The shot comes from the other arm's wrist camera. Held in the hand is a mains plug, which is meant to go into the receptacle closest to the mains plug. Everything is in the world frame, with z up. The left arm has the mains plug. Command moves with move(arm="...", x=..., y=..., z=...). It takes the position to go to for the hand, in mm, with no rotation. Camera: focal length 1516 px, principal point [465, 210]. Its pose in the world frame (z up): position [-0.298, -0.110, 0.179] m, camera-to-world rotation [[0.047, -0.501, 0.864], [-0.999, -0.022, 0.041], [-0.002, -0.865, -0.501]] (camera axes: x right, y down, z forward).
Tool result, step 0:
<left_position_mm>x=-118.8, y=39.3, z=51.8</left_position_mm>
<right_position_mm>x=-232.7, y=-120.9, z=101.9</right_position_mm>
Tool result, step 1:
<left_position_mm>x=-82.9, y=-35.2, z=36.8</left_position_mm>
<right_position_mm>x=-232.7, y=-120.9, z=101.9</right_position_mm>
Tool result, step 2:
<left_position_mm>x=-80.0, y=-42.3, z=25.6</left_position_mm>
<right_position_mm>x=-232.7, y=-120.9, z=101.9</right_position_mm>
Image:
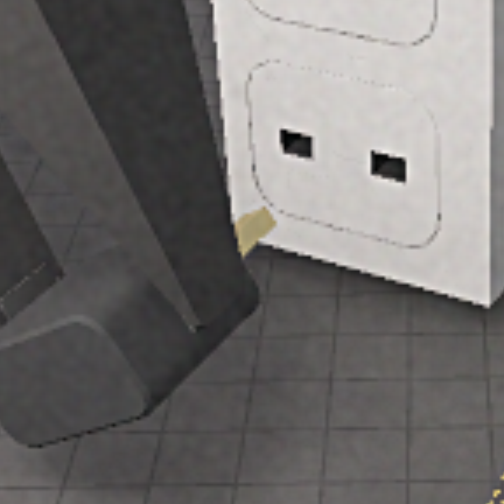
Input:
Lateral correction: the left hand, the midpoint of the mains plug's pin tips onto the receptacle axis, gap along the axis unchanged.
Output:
move(arm="left", x=-82.1, y=-46.8, z=26.7)
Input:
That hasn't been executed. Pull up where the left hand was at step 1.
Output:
x=-82.9, y=-35.2, z=36.8
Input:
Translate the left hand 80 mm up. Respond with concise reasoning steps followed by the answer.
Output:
Now at x=-80.0, y=-42.3, z=25.6
Move by x=0.0, y=0.0, z=80.0
x: -80.0 + 0.0 = -80.0
y: -42.3 + 0.0 = -42.3
z: 25.6 + 80.0 = 105.6
So: move(arm="left", x=-80.0, y=-42.3, z=105.6)
